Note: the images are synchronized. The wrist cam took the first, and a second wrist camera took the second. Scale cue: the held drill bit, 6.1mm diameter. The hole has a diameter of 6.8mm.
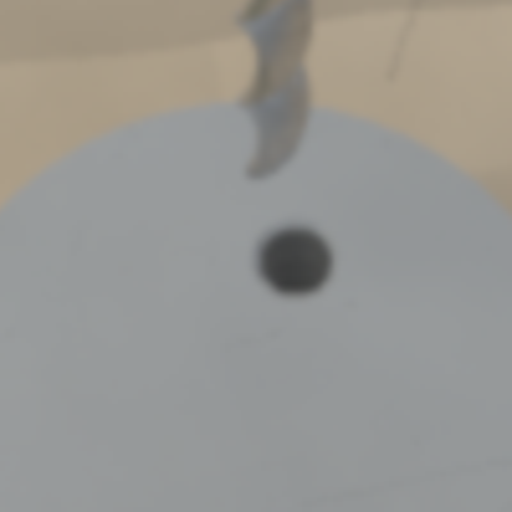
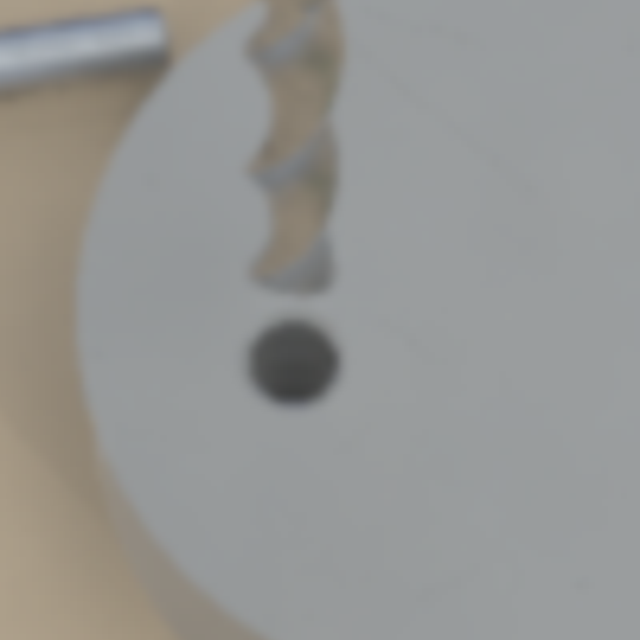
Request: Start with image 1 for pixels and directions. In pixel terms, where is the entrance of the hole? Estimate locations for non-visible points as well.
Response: (296, 258)
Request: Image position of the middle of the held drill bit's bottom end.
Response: (273, 154)
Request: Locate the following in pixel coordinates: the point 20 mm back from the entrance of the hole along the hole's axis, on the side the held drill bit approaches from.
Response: (295, 170)
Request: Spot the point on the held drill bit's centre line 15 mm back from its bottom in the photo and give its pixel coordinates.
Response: (273, 82)
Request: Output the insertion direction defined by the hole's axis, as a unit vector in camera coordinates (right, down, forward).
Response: [0.00, 0.52, 0.85]
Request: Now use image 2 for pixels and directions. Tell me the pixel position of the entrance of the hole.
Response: (293, 358)
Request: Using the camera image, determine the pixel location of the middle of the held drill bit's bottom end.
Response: (290, 277)
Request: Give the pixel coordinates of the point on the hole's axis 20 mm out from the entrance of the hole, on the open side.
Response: (291, 247)
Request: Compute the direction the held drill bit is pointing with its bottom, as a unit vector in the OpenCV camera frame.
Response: [-0.01, 0.55, 0.84]
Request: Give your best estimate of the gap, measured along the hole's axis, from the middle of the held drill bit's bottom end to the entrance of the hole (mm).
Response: 20.3 mm
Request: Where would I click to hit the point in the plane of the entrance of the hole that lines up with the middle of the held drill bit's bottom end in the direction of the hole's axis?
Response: (292, 388)
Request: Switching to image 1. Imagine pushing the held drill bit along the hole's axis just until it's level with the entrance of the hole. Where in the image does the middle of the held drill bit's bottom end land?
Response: (275, 244)
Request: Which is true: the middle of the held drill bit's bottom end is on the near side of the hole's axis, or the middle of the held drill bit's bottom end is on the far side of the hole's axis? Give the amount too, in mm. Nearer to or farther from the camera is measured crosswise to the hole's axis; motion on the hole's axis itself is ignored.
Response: far side, 1.4 mm
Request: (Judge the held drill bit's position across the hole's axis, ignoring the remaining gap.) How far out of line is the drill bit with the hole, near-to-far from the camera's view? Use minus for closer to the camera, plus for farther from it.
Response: +1.4 mm
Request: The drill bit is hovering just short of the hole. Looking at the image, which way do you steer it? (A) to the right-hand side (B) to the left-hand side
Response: A
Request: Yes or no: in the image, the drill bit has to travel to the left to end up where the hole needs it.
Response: No
